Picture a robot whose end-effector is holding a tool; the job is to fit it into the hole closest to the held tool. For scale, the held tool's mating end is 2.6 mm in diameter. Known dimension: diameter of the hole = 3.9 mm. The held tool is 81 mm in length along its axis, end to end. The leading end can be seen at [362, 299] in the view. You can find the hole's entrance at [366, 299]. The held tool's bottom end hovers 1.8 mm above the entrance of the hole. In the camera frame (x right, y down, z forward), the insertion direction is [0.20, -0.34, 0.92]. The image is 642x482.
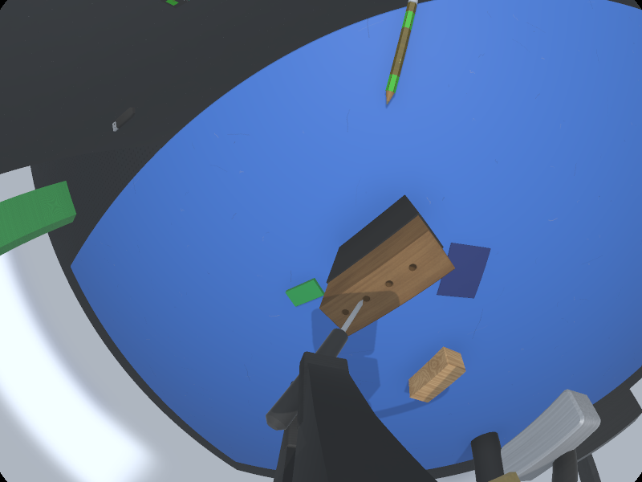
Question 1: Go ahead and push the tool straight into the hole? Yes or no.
No. Tilt the tool's rear end 16° right, pivoting on its leading end. Shift the tool 2.0 mm right and 0.6 mm farther from the camera. Then guide it straight in.

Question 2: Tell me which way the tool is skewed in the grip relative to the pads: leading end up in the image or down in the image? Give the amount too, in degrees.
up, 13°
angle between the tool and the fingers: 30°
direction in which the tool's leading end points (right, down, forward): [0.47, -0.34, 0.81]
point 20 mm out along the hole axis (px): [364, 322]
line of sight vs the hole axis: 34°
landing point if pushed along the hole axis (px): [362, 298]
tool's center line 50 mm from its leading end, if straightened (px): [354, 371]
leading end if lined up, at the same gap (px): [366, 301]
